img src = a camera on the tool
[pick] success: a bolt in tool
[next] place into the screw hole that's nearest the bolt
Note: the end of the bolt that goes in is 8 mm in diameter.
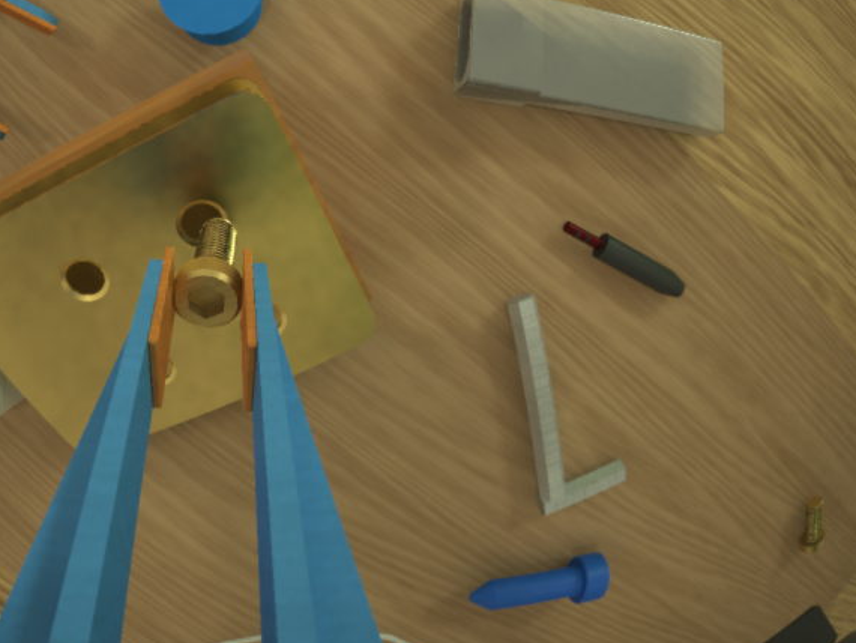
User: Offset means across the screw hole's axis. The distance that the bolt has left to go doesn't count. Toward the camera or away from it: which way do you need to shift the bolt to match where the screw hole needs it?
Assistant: Toward
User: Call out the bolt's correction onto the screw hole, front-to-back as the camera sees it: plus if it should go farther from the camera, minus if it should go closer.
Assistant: -2 mm
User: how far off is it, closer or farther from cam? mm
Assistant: farther, 2 mm
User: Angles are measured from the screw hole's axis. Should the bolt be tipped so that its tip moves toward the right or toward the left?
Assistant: Its tip should move toward the left.
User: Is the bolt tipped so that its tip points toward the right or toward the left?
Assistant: Its tip points toward the right.
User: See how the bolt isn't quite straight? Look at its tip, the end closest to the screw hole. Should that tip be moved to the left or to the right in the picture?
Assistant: Left
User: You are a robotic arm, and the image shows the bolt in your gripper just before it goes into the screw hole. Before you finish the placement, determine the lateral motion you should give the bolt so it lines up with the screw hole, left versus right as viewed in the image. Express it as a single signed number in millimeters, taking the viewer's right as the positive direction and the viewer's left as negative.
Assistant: -3 mm
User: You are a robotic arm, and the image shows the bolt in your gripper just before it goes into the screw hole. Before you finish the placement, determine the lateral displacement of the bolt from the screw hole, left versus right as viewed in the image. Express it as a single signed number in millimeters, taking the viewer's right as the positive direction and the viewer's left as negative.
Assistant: +3 mm
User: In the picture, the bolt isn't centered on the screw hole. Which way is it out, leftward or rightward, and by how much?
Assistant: Rightward, 3 mm
